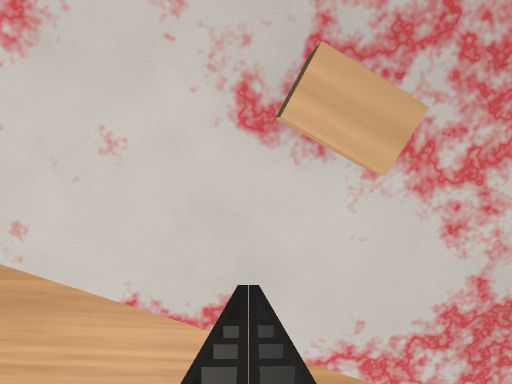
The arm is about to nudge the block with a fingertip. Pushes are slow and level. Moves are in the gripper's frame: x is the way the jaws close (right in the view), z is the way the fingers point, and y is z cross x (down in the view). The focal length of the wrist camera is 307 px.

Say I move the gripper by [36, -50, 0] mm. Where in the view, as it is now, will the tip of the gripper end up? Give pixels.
[363, 152]

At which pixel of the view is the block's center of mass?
[345, 113]

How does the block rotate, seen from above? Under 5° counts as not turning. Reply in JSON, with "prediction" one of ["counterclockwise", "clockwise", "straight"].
{"prediction": "counterclockwise"}

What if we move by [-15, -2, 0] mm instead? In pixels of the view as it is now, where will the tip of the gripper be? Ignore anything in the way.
[206, 290]

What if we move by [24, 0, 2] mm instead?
[314, 293]
